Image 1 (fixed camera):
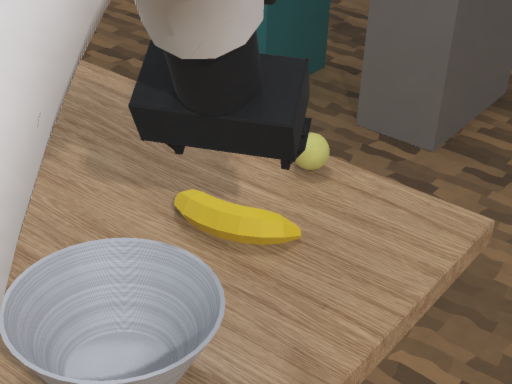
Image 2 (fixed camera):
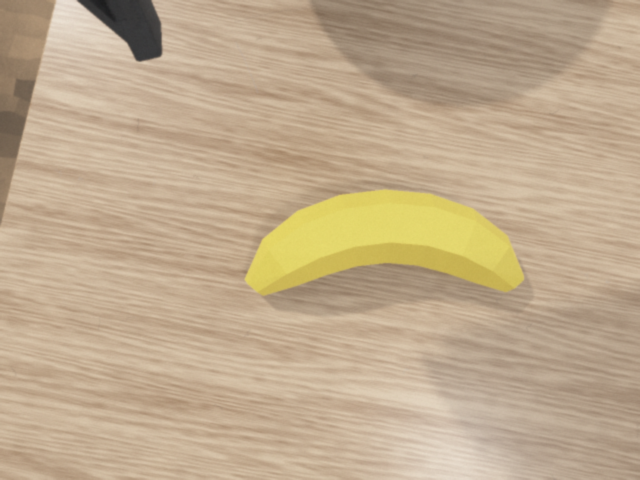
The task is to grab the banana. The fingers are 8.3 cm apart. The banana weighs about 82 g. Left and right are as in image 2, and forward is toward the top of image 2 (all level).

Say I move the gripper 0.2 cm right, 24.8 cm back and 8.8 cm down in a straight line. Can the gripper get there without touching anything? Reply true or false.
true
